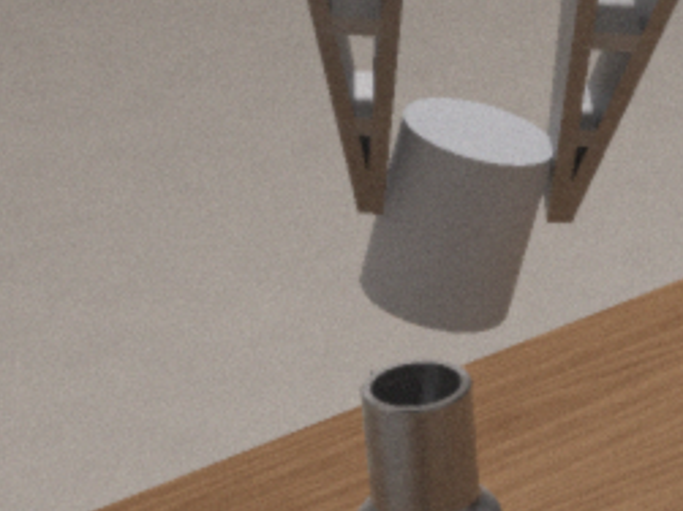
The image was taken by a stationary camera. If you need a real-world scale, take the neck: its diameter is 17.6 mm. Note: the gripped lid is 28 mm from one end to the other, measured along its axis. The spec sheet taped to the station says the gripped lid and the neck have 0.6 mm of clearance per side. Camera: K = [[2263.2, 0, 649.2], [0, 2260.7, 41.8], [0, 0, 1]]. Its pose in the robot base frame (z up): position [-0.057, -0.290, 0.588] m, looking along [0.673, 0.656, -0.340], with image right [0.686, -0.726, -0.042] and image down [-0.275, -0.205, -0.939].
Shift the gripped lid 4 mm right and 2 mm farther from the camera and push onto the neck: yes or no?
No. That move goes the wrong way. Swing the gripped lid's rear end 18° left, pivoting on its lower end. Shift the gripped lid 4 mm left and 2 mm farther from the camera. Then push it straight on.
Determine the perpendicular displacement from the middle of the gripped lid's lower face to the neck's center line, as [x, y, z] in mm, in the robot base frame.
[-1.9, 3.8, 0.0]
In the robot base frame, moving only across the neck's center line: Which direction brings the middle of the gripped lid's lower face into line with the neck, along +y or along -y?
+y
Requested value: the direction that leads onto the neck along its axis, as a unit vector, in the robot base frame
[0.00, 0.00, -1.00]
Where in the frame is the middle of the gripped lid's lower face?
(433, 296)
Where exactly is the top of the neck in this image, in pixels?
(415, 384)
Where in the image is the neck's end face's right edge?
(471, 378)
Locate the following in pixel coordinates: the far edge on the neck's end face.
(414, 358)
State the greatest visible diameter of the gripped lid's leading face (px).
152 px
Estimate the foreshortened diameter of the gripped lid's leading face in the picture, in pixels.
65 px
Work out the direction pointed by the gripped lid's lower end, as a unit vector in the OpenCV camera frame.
[-0.27, 0.91, 0.30]
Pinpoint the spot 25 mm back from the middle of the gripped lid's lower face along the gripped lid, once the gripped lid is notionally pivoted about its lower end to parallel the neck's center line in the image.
(421, 147)
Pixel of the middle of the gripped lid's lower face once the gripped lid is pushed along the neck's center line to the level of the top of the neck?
(441, 386)
